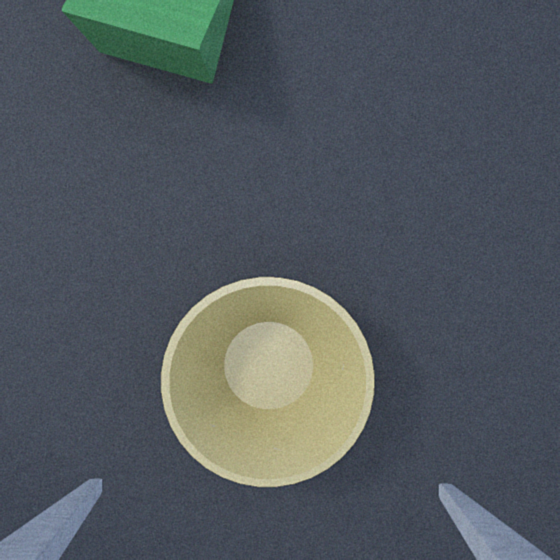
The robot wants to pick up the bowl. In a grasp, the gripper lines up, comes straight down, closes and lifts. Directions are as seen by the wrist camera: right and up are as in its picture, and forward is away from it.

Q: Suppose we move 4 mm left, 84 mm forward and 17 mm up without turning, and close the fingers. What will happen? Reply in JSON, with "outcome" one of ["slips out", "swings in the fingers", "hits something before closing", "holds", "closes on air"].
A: {"outcome": "holds"}
